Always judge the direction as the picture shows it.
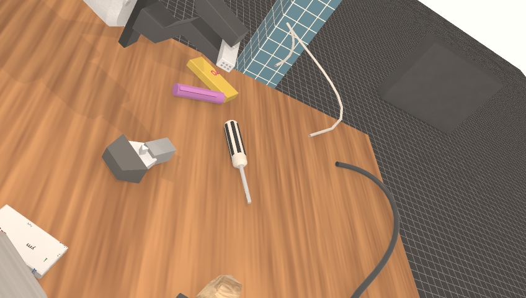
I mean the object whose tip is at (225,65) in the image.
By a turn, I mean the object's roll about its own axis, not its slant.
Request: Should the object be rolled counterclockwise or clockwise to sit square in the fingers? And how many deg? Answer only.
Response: 3.1° counterclockwise
